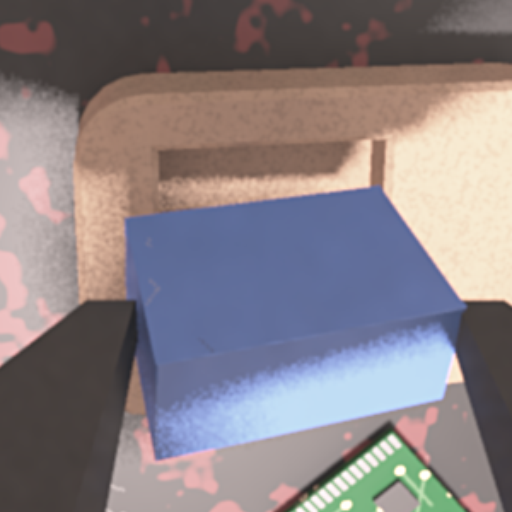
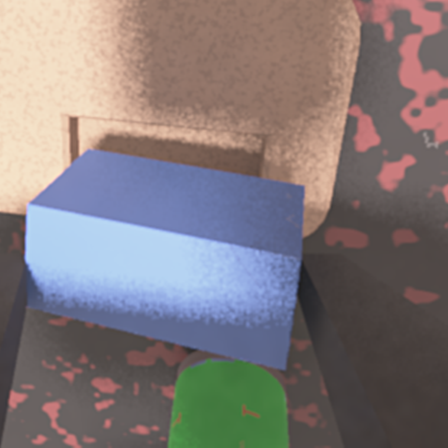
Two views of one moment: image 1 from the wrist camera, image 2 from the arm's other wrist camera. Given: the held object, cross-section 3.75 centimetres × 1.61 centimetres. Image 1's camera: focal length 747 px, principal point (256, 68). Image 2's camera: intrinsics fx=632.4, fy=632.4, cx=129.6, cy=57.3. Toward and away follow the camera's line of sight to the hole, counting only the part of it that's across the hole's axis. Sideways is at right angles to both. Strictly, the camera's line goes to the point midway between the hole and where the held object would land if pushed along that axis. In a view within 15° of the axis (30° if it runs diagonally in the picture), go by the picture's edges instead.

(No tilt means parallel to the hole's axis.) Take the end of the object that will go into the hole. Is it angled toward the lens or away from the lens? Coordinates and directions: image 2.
Away from the lens
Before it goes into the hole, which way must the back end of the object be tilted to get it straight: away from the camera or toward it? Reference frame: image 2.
The back end must be tilted 14° away from the camera.
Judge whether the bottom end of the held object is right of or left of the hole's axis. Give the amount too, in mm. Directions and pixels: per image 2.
Right, 5.8 mm
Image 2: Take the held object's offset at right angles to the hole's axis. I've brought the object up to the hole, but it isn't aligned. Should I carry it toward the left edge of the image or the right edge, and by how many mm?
The left edge, 5.8 mm
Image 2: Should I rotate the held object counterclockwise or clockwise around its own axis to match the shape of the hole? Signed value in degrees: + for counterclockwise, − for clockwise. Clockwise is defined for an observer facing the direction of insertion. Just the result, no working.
0
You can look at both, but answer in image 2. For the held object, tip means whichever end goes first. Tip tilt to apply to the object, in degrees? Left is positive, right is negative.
+8°
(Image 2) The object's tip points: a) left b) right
b
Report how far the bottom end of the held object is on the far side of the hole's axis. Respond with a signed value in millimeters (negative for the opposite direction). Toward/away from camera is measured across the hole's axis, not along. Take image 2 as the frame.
-2.0
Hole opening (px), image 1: (275, 194)
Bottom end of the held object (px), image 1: (254, 244)
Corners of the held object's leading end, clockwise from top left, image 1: (124, 216), (379, 184), (364, 267), (126, 305)
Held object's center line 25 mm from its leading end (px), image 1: (313, 383)
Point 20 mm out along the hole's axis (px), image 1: (304, 251)
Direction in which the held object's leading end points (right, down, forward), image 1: [-0.28, -0.46, 0.84]
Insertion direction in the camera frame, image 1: [-0.17, -0.23, 0.96]
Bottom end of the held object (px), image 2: (187, 209)
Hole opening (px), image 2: (163, 165)
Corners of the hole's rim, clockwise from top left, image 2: (66, 119), (267, 139), (258, 211), (69, 189)
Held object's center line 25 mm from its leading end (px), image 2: (151, 284)
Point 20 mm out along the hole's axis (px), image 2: (148, 235)
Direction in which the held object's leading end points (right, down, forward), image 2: [0.28, -0.18, 0.94]
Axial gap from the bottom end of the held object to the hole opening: 14.0 mm
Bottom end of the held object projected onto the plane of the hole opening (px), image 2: (194, 162)
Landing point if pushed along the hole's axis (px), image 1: (240, 205)
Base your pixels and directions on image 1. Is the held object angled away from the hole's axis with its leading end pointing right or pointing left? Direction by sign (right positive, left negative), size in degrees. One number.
-1
